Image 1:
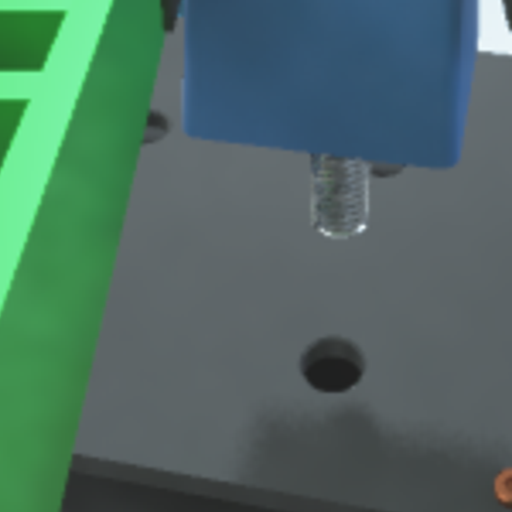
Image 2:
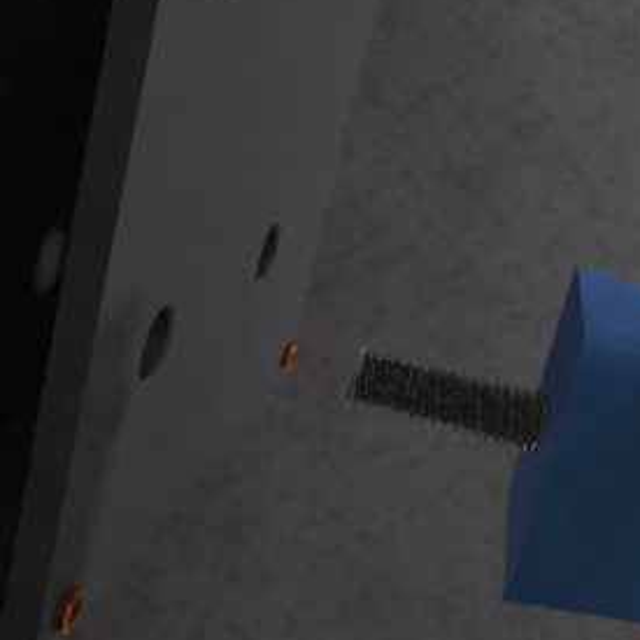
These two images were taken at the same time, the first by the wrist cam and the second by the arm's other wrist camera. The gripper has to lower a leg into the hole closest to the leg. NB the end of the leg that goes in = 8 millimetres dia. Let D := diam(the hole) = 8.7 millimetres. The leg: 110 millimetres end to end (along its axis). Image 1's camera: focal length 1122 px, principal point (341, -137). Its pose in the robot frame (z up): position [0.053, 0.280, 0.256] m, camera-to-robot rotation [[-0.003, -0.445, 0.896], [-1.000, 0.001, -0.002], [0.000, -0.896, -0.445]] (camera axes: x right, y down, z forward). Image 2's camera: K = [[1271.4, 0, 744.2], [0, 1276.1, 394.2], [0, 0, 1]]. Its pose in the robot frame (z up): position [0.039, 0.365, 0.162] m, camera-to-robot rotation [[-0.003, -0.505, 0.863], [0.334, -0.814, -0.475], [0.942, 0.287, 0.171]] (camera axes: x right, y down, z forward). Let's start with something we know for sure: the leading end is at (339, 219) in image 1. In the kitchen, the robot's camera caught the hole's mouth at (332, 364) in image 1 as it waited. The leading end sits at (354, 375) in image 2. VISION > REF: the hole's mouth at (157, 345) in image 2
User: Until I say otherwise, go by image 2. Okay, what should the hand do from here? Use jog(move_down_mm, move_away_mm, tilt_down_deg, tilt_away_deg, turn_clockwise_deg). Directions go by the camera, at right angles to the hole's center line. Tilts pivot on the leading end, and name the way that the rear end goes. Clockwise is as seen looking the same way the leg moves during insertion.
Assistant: jog(2.9, -6.2, 2, -4, 0)
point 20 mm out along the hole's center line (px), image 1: (332, 258)
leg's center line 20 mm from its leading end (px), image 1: (341, 94)
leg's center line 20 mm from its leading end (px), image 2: (520, 417)
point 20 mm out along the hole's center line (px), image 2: (338, 397)
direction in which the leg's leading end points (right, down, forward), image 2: [-0.93, -0.25, -0.25]
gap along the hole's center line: 20 mm
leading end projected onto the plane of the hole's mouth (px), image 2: (179, 324)
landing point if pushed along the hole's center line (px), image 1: (339, 324)

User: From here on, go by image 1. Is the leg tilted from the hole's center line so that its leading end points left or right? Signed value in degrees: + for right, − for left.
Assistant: -1
